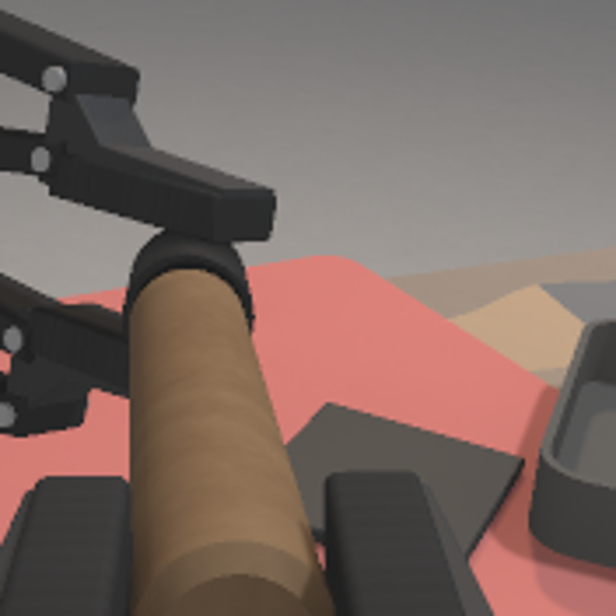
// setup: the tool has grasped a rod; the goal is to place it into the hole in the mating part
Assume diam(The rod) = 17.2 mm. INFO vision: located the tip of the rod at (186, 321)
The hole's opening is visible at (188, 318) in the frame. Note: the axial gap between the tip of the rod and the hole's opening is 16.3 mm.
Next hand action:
Swing the rod's back end 2° left and 3° toward the top of the picture, pivoting on its leading end. Shift the rod 3.1 mm toward the bottom of the picture. Then guide it straight in.
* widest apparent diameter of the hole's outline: 116 px
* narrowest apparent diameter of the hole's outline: 112 px
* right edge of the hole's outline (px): (246, 318)
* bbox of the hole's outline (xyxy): [130, 261, 246, 374]
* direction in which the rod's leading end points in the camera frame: [-0.06, -0.22, 0.97]
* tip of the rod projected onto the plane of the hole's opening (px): (186, 299)
